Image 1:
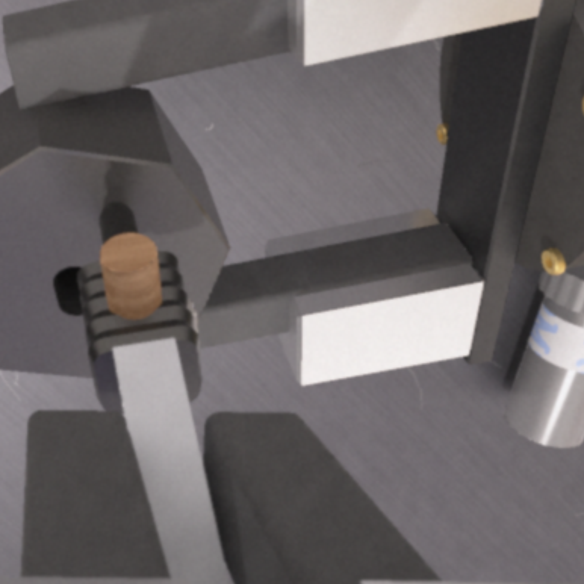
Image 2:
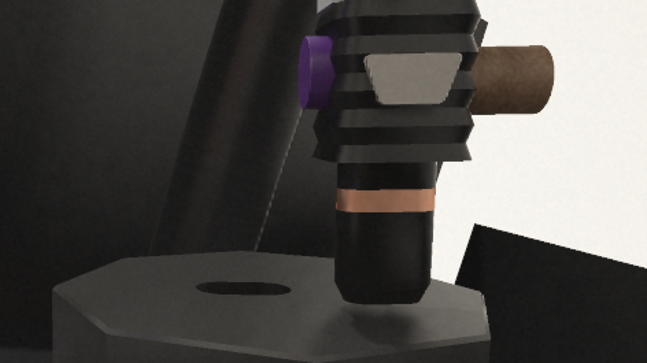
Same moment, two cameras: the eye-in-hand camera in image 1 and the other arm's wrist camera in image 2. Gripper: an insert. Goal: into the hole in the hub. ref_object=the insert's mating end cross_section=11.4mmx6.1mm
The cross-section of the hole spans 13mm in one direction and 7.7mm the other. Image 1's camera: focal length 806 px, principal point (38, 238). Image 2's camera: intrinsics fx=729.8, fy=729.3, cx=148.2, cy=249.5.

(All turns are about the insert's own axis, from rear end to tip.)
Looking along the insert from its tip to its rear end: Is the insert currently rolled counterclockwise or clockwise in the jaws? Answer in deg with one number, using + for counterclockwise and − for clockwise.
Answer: -10

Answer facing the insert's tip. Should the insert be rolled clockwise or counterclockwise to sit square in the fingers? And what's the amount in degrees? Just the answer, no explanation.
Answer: counterclockwise, 10 degrees
